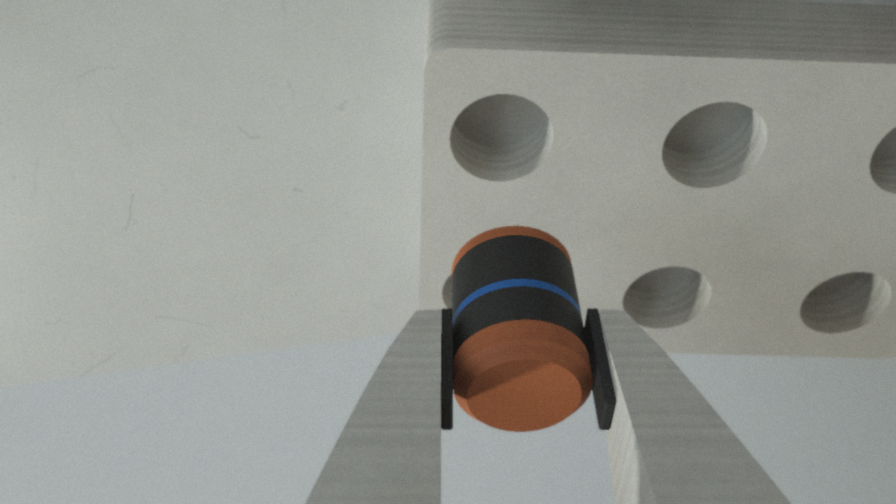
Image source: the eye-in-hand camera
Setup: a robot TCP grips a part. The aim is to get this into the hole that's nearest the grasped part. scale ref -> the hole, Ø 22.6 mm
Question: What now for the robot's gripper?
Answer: It's lined up and straight, so slide it straight in.

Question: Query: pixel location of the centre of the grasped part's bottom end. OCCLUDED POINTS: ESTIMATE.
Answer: (510, 264)

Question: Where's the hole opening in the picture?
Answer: (501, 139)

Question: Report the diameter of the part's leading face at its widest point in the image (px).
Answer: 97

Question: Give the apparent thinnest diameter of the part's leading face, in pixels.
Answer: 71

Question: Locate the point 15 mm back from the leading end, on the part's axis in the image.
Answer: (516, 325)

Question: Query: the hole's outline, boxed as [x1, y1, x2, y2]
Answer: [449, 94, 553, 181]

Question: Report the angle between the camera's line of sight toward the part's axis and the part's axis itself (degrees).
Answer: 42

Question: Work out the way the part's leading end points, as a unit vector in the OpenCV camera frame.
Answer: [0.00, -0.66, 0.76]

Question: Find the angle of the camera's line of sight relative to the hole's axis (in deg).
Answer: 33

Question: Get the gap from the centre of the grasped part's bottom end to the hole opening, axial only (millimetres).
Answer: 40.1

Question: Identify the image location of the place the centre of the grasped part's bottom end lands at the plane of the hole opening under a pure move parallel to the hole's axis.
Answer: (499, 141)

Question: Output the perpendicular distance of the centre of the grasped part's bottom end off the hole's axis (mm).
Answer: 0.6

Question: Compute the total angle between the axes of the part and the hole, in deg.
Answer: 0
